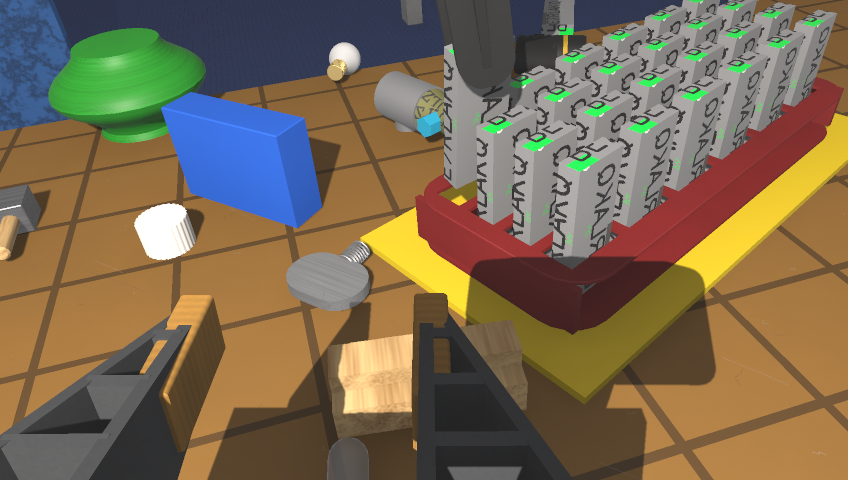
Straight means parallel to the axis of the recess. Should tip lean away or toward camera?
toward
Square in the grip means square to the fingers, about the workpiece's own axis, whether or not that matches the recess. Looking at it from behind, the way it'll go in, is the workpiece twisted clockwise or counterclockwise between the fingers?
counterclockwise
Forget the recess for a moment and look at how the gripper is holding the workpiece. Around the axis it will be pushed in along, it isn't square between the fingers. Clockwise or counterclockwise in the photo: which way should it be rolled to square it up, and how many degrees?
clockwise, 23 degrees
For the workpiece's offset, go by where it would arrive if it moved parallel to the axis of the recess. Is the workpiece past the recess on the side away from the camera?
No
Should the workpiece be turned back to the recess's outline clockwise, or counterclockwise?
counterclockwise
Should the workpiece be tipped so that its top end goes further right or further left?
left
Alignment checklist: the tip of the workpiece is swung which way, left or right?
left
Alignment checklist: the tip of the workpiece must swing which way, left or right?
right
